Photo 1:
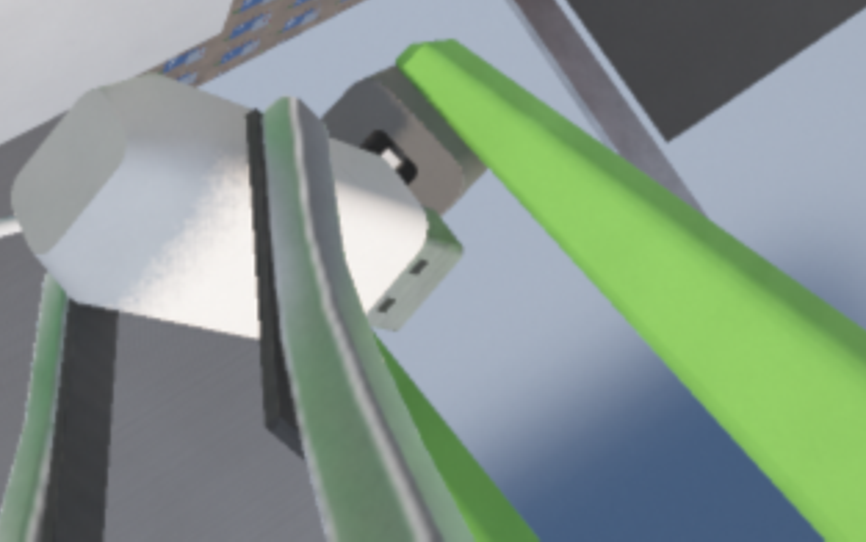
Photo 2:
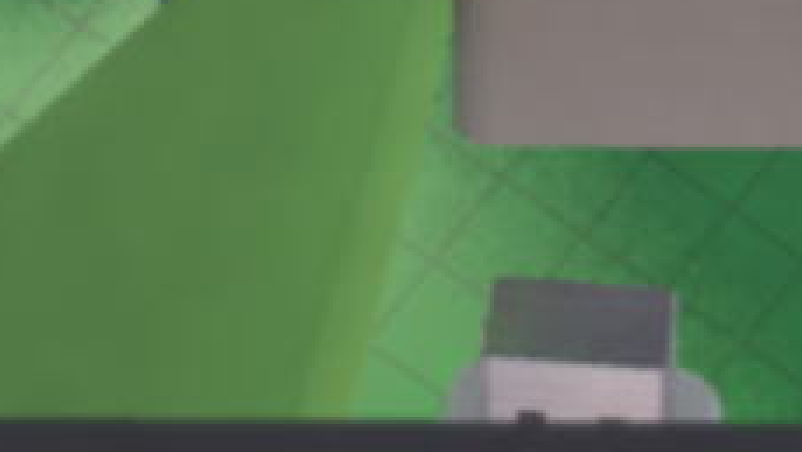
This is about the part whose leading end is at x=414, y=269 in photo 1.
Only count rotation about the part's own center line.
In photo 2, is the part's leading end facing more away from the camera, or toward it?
Toward
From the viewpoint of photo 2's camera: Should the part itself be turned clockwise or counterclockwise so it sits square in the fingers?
Counterclockwise
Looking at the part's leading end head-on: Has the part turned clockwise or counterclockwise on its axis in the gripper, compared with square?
Clockwise
